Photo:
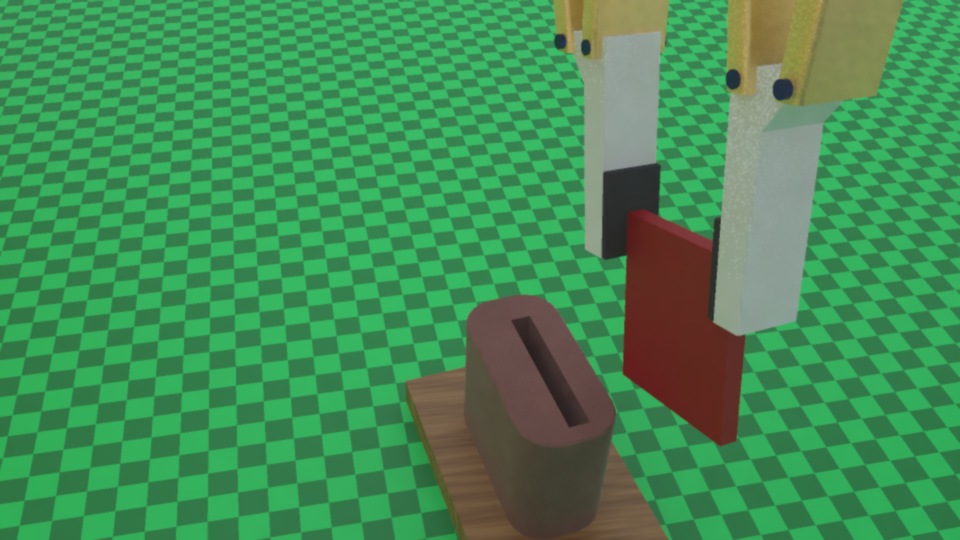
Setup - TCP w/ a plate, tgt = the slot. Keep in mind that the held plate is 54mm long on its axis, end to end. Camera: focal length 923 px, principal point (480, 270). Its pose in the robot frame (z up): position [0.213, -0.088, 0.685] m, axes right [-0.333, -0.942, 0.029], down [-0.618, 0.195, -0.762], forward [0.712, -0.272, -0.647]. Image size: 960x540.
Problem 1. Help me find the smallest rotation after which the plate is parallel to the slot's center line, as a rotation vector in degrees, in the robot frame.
[-3, -19, 0]

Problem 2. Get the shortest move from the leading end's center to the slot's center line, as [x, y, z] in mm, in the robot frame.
[32.4, 26.4, 0.0]

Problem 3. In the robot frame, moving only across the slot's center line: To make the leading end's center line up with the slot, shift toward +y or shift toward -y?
+y

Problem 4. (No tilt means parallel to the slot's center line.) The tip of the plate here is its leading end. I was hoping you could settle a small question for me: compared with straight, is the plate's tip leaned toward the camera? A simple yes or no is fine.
Yes

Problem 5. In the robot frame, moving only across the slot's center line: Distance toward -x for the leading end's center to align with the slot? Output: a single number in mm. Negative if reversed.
-32.4

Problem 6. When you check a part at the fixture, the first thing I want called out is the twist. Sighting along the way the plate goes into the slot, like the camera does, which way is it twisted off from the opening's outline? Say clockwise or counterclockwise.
counterclockwise

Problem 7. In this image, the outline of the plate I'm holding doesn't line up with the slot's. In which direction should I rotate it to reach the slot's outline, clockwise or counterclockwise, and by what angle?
Clockwise, 6°.

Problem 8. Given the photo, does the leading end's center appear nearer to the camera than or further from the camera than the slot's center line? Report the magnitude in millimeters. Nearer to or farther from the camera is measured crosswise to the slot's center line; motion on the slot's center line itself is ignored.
nearer, 12.9 mm

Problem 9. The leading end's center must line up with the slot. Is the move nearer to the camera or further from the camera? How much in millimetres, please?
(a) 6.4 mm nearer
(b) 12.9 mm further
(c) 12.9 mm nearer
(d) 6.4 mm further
b

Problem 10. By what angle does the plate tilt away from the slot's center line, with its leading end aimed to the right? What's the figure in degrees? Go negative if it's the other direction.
7

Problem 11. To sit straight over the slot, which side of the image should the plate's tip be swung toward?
Left
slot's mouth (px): (548, 368)
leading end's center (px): (675, 406)
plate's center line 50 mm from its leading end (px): (684, 246)
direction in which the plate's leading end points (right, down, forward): [0.03, 0.93, 0.36]
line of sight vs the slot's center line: 44 degrees
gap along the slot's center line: 7.9 mm
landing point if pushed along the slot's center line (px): (671, 423)
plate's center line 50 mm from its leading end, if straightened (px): (707, 277)
